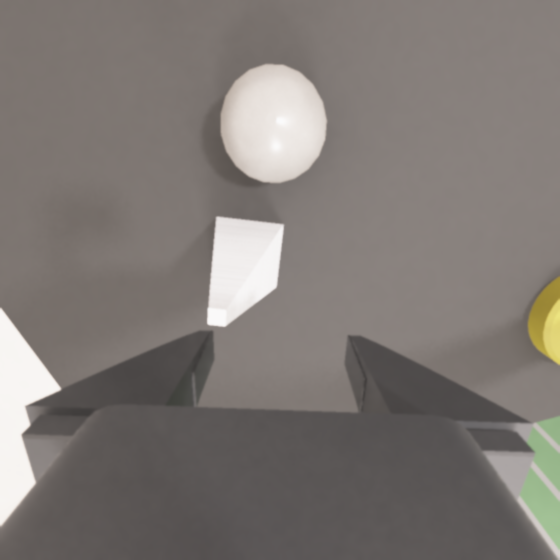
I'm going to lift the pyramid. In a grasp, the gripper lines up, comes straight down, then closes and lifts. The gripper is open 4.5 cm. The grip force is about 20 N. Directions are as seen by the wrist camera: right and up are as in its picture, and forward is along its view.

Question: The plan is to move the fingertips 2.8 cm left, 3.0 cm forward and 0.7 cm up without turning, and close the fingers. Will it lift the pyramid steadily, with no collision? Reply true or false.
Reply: false
